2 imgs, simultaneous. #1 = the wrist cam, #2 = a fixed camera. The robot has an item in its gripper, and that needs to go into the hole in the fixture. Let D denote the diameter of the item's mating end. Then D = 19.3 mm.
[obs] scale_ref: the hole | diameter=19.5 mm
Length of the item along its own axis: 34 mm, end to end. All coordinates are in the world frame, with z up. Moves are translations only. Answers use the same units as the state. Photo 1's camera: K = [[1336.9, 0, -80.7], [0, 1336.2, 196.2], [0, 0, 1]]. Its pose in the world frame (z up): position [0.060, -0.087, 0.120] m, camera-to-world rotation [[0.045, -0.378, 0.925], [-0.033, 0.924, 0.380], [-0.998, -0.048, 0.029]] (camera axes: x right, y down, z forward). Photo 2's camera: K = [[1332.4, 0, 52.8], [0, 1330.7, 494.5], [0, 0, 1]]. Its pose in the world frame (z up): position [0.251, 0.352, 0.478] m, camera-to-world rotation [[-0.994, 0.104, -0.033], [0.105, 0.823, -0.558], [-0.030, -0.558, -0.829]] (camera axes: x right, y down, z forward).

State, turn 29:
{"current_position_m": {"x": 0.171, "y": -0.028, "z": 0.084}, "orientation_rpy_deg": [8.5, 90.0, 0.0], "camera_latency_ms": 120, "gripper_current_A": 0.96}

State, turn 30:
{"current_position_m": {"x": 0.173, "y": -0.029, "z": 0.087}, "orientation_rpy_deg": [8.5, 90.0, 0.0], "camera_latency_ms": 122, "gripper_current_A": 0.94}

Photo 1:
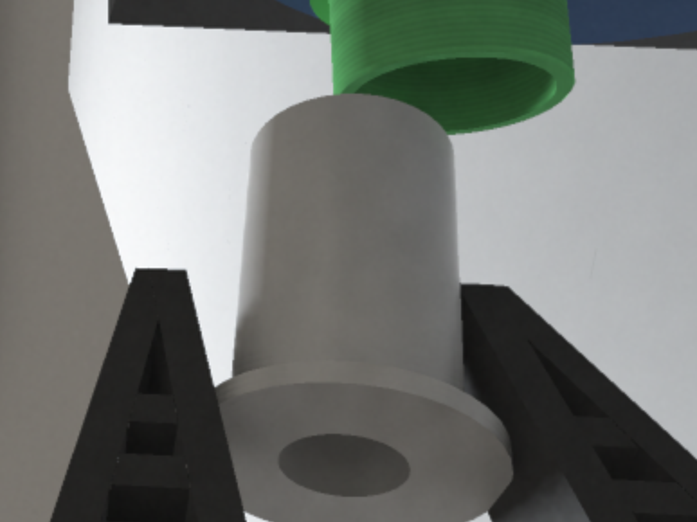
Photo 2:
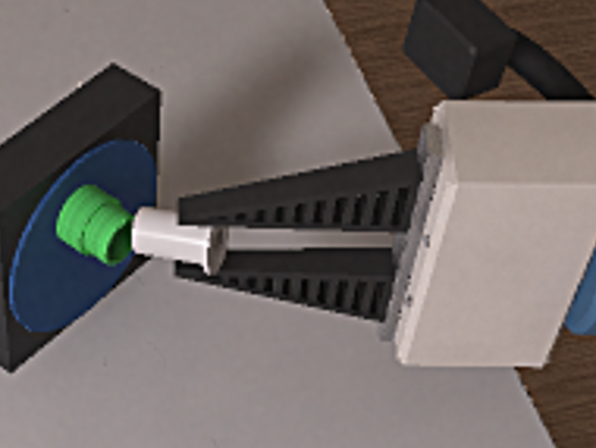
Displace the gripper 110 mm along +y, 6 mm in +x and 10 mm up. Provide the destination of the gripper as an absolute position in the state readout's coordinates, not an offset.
{"x": 0.179, "y": 0.081, "z": 0.097}
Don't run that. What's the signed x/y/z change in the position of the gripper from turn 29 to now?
{"x": 0.002, "y": -0.001, "z": 0.003}
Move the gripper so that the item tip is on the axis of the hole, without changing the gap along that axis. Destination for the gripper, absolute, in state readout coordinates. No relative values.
{"x": 0.174, "y": -0.028, "z": 0.076}
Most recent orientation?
[8.5, 90.0, 0.0]
